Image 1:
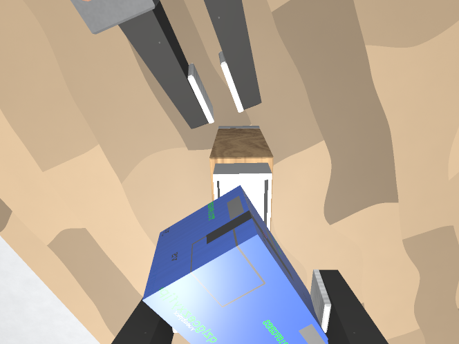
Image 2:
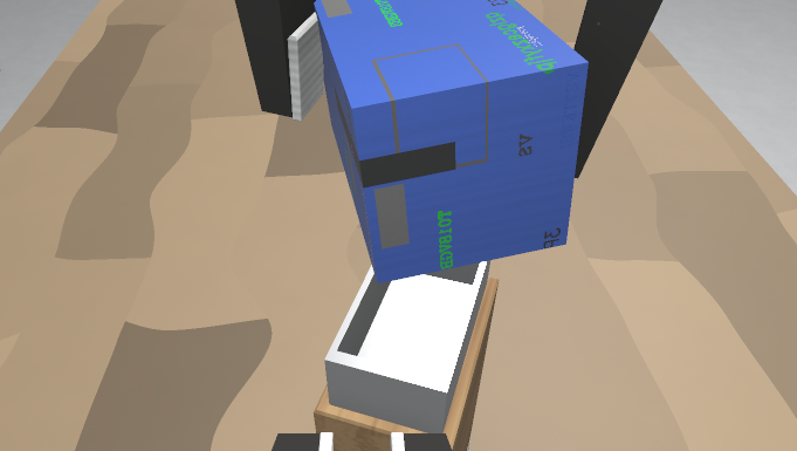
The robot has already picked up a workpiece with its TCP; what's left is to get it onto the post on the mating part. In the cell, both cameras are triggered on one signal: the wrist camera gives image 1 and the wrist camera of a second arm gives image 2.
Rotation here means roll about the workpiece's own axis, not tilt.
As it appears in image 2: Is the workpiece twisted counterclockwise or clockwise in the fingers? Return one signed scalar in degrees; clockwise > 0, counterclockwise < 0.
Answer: -29.4

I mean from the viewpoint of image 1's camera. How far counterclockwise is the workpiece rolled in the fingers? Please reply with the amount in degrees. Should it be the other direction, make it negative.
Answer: 29.4
